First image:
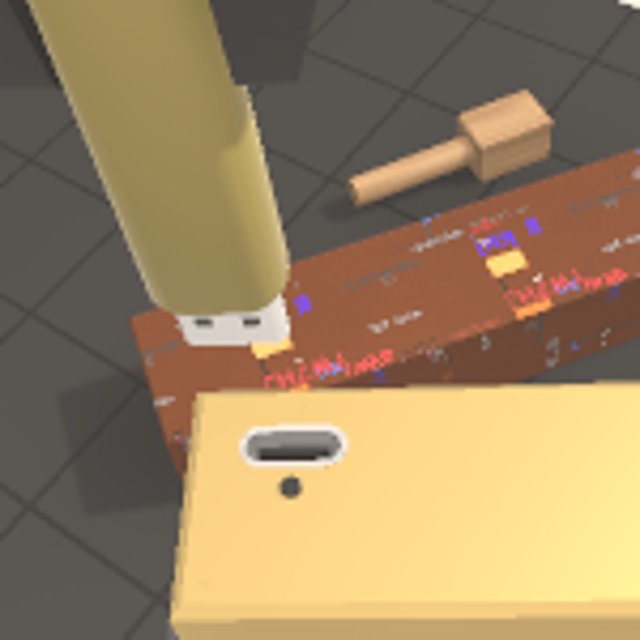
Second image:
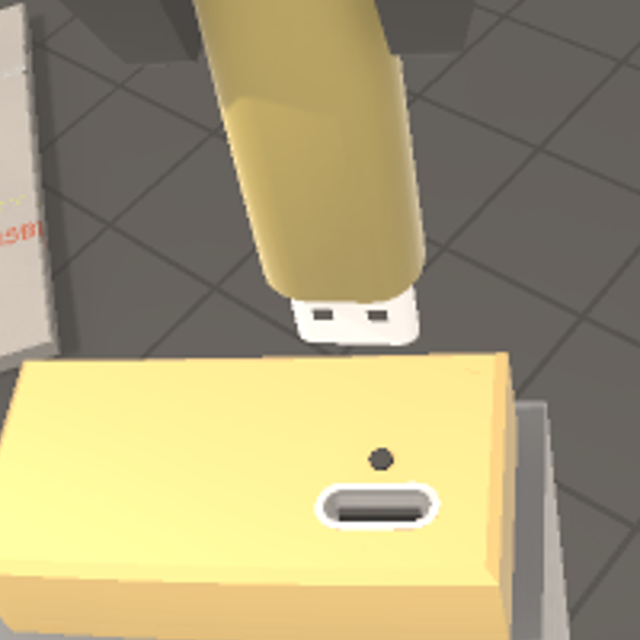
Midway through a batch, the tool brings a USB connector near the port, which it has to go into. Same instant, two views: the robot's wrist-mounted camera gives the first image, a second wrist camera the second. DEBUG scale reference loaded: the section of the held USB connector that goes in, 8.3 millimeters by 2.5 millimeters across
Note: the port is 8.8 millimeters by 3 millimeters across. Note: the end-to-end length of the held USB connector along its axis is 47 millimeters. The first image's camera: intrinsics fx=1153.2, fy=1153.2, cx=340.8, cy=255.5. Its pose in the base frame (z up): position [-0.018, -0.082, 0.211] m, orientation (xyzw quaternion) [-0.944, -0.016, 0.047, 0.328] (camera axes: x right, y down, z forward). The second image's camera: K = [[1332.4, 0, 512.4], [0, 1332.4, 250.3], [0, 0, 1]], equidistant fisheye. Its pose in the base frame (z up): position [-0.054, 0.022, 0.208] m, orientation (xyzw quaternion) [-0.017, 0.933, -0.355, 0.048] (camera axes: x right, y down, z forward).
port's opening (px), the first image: (293, 446)
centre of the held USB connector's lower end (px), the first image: (237, 333)
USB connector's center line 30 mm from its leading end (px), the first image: (140, 35)
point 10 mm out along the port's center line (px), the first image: (280, 388)
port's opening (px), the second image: (376, 505)
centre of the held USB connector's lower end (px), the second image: (359, 331)
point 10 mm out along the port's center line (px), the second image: (355, 436)
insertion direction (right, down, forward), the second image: [0.08, 0.66, 0.74]
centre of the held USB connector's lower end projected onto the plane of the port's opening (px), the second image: (402, 489)
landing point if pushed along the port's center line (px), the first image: (271, 460)
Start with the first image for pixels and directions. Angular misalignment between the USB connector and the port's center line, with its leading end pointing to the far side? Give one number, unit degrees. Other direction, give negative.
-1
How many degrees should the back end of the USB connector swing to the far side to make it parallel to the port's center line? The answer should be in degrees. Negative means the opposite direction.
-1
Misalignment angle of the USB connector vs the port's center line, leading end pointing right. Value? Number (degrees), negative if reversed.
2
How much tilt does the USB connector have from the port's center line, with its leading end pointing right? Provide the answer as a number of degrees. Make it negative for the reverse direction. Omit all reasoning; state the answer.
2
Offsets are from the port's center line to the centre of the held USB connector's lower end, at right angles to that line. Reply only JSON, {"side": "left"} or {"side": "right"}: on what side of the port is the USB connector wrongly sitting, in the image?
{"side": "left"}
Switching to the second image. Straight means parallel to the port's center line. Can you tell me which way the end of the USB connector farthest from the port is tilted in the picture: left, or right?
Right
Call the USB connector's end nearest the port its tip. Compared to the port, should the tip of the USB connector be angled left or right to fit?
Right.
